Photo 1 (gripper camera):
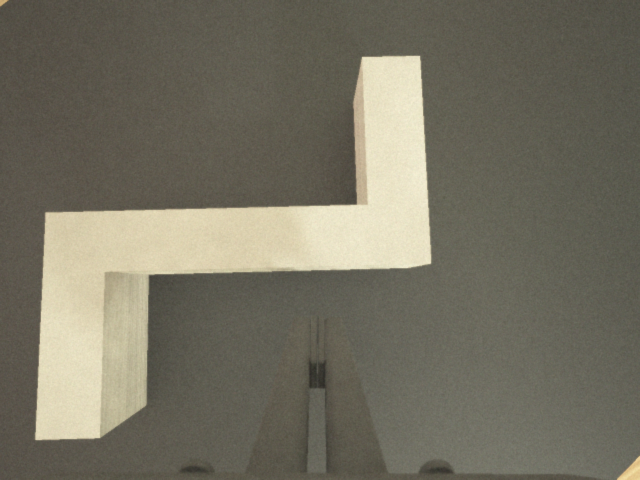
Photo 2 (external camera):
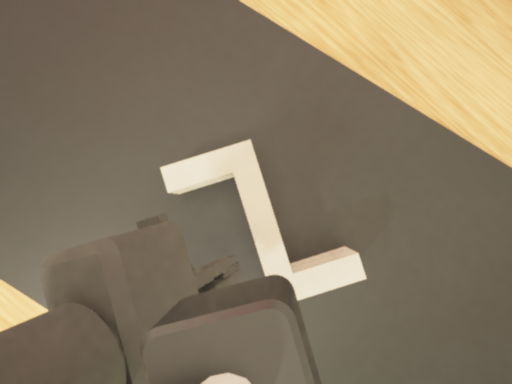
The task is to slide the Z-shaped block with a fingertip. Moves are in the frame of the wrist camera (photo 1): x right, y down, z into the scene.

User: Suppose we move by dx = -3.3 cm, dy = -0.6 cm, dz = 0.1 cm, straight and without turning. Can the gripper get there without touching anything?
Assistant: Yes
